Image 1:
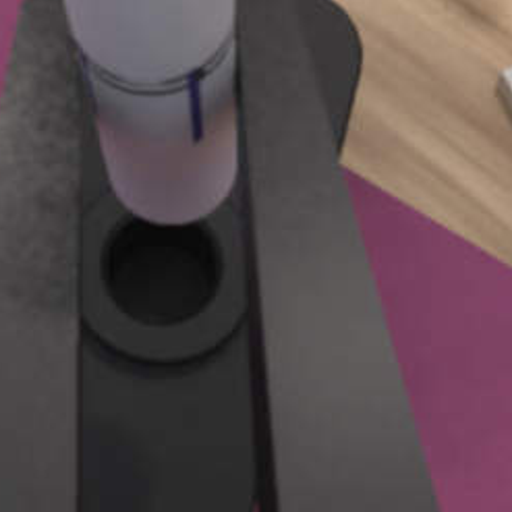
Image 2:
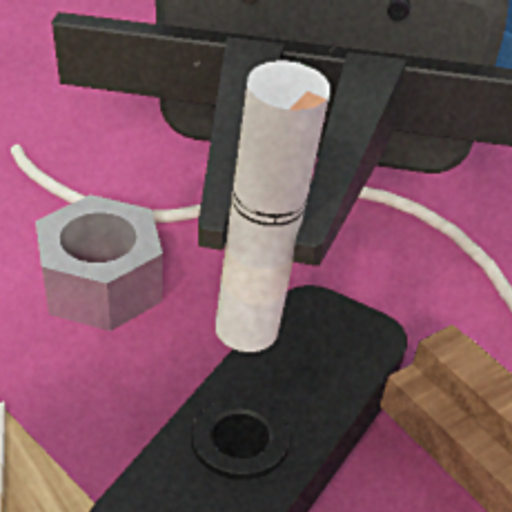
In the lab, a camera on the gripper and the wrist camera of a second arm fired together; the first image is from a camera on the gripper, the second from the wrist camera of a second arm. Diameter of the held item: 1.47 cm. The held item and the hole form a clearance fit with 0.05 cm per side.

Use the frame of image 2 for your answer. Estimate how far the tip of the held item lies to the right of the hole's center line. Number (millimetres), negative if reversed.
-1
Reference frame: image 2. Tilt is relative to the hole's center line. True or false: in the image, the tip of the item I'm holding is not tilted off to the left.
False
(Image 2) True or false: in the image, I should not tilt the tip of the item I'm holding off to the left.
True
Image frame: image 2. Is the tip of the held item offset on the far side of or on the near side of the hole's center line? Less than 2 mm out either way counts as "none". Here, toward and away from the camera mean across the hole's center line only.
none
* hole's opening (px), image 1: (161, 263)
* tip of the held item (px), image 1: (172, 161)
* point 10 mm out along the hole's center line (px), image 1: (161, 241)
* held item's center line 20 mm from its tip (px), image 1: (162, 89)
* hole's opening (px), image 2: (240, 433)
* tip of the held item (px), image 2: (246, 328)
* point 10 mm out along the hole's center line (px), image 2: (243, 408)
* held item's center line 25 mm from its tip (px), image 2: (261, 242)
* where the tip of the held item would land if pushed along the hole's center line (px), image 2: (236, 433)
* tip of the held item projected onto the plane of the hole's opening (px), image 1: (169, 260)
